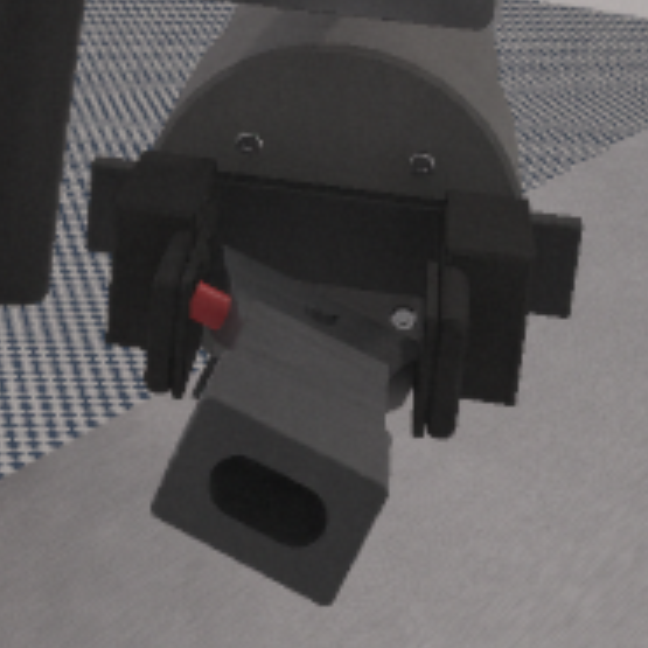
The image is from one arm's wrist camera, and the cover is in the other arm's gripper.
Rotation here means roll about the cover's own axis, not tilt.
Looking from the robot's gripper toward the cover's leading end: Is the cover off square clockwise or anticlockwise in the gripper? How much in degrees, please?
Anticlockwise, 19 degrees
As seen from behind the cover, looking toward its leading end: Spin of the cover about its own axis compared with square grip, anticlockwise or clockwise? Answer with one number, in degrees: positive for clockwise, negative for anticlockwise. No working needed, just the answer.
-19
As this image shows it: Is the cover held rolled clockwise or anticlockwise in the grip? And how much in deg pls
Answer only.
Clockwise, 19 degrees
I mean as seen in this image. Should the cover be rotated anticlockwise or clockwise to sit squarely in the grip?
Anticlockwise
